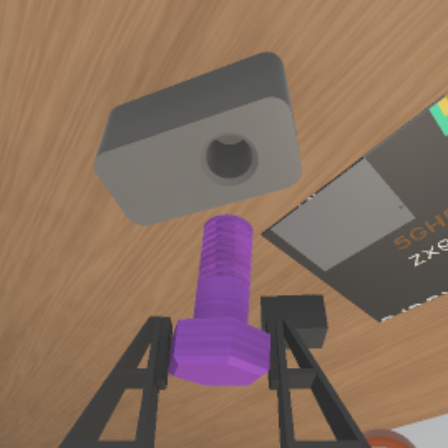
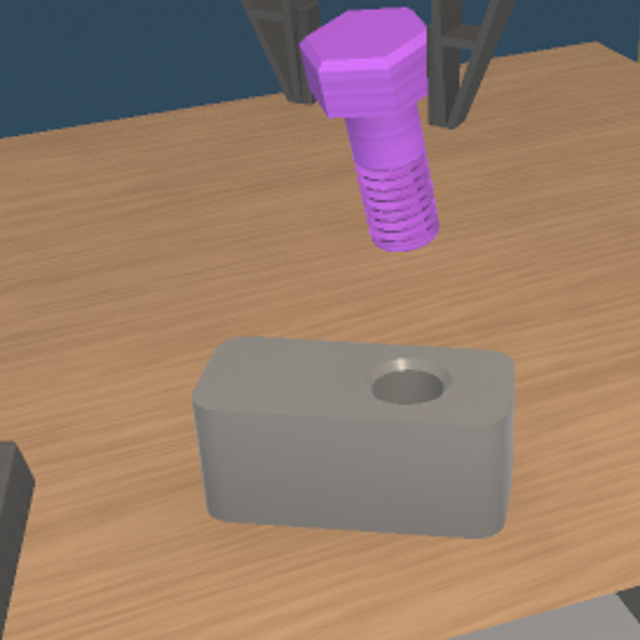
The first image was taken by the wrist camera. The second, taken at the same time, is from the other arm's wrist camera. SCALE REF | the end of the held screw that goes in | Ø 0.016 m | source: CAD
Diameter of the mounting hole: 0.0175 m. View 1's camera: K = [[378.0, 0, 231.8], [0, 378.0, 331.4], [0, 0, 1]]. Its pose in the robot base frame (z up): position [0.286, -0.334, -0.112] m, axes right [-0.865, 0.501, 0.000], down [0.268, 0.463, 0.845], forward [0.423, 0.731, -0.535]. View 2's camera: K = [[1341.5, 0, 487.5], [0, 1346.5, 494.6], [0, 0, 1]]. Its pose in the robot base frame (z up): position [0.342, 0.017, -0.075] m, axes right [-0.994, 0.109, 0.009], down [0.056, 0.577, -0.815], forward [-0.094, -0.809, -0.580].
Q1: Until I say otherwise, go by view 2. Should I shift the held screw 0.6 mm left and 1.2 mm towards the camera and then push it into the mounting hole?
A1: Not yet. Tilt the held screw's tail end 8° right and 8° away from the camera, pivoting on its tip. Then make that move, and slide it straight in.
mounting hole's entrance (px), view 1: [229, 161]
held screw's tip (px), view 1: [228, 229]
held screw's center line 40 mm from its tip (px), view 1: [218, 350]
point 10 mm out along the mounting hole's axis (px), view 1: [229, 178]
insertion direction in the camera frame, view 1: [0.00, -0.84, 0.53]
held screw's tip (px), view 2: [405, 233]
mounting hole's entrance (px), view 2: [407, 380]
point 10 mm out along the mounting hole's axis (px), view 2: [406, 344]
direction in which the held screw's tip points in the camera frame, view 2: [0.13, 0.71, 0.69]
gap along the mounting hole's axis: 37.5 mm
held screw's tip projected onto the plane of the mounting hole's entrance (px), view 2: [409, 378]
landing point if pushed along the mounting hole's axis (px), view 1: [229, 157]
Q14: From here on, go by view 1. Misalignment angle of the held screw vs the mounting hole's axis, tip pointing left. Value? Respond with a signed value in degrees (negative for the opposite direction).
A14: -4
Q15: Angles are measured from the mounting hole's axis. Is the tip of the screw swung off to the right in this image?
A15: Yes.
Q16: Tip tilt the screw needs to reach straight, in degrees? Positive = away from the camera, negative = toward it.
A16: +11°
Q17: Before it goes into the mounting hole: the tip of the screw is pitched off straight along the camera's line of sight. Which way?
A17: Toward the lens
